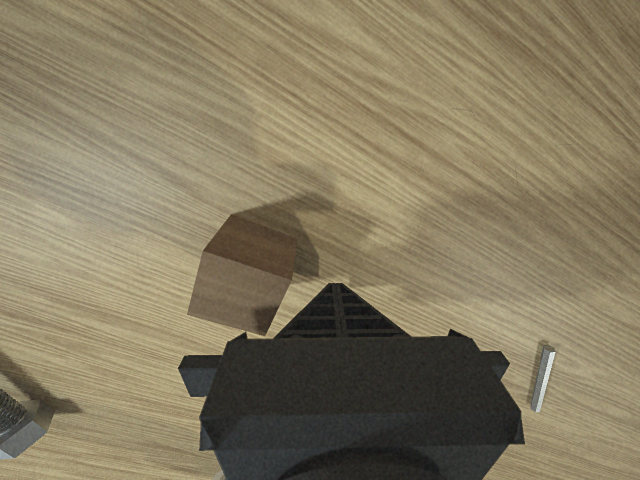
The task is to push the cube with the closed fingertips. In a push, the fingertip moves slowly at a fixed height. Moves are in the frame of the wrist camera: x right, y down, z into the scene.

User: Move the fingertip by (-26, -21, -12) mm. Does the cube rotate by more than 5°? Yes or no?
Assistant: Yes

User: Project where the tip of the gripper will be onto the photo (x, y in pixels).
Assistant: (283, 256)

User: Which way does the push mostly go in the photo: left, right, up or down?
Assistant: left

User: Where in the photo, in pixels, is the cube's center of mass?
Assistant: (247, 272)
